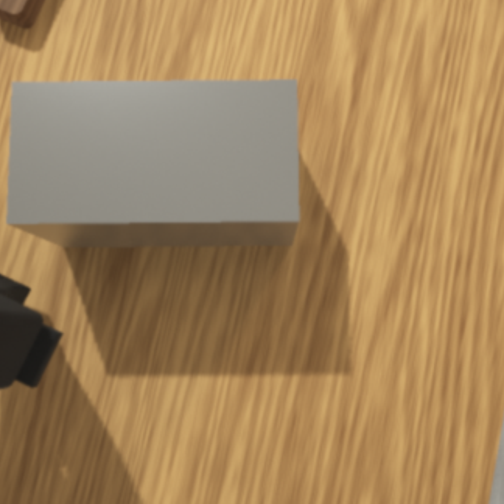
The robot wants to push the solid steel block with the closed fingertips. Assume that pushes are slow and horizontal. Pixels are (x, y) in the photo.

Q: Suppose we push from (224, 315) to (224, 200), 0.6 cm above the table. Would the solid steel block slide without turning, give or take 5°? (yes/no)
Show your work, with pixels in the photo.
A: In the photo, it goes mostly up.
The center of mass is at (167, 172). Projected to the push's height, it's at (177, 187).
The push's line passes right of the center of mass.
Pushing up, right of the center of mass, turns it counterclockwise.
Answer: no
